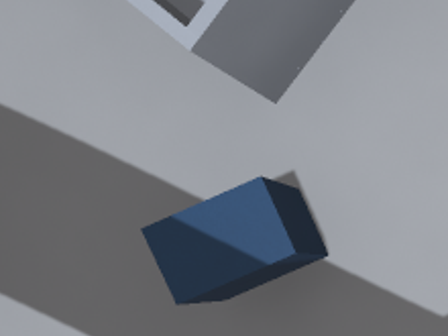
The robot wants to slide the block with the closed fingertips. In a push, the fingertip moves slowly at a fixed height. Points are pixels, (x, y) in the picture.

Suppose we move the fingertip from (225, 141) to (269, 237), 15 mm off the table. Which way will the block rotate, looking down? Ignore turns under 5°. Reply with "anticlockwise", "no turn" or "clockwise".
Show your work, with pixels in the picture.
In the picture, it goes mostly down.
The center of mass is at (241, 243).
The push's line passes right of the center of mass.
Pushing down, right of the center of mass, turns it clockwise.
Answer: clockwise
